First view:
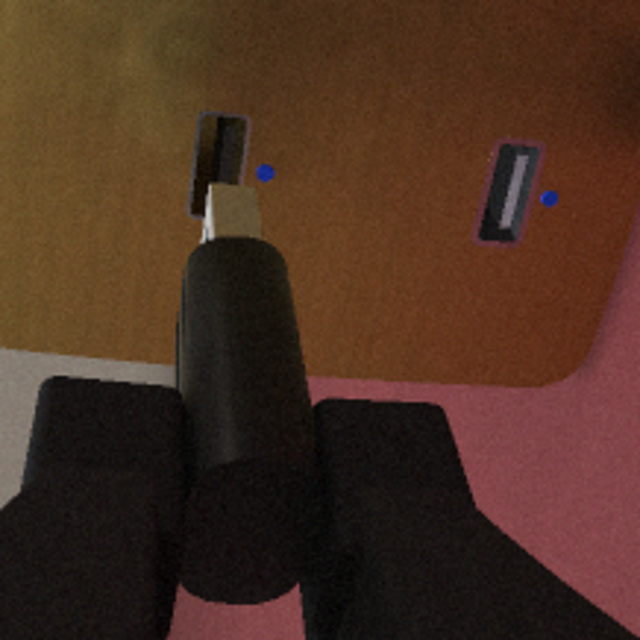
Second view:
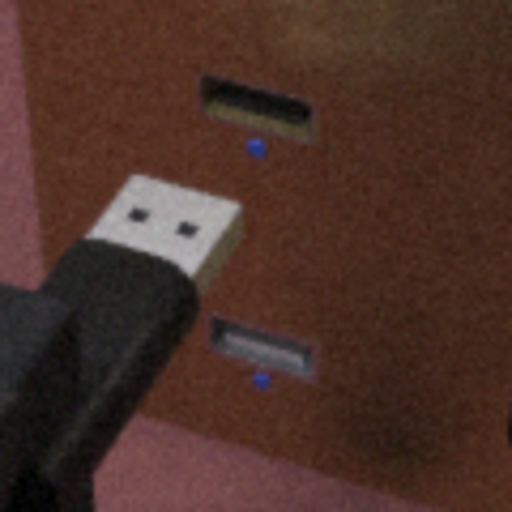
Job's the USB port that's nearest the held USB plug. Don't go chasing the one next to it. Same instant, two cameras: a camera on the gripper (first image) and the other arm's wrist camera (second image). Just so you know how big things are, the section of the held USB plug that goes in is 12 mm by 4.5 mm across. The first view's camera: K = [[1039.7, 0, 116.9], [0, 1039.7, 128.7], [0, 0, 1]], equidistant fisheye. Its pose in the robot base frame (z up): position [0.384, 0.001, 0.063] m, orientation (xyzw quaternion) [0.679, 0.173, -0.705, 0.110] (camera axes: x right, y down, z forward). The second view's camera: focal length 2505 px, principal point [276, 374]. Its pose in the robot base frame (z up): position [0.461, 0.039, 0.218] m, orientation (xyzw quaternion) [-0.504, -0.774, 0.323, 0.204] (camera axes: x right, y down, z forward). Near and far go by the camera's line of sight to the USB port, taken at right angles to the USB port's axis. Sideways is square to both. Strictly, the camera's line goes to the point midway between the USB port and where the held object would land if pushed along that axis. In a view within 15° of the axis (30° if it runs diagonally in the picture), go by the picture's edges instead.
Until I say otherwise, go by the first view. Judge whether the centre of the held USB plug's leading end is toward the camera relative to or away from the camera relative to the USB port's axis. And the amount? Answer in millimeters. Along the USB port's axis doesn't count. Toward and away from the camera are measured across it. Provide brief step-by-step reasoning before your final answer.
The first view: tip at [224, 237], USB port at [218, 167]
The second view: tip at [188, 204], USB port at [256, 107]
Let g be the gap along the axis, d the offset away from the first view's camera, and s the offset to the right in the first view
s ≈ 0.1 mm
In the first view it looks 6.9 mm out along the axis: 0.43 g + 0.9 d = 6.9
In the second view it looks 11.7 mm out along the axis: 0.71 g + 0.44 d + 0.55 s = 11.7
Solving: g = 16.6 mm, d = -0.2 mm
So: 0.2 mm toward
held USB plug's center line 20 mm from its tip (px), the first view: [234, 355]
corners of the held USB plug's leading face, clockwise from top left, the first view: [209, 181], [255, 185], [239, 291], [195, 287]
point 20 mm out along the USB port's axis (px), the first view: [225, 256]
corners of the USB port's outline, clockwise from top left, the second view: [201, 73], [312, 103], [312, 142], [202, 111]
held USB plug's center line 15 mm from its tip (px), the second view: [121, 300]
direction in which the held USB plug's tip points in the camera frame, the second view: [0.41, -0.65, 0.64]
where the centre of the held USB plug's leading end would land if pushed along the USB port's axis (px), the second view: [257, 108]
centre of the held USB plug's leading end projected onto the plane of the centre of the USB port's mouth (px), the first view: [218, 167]
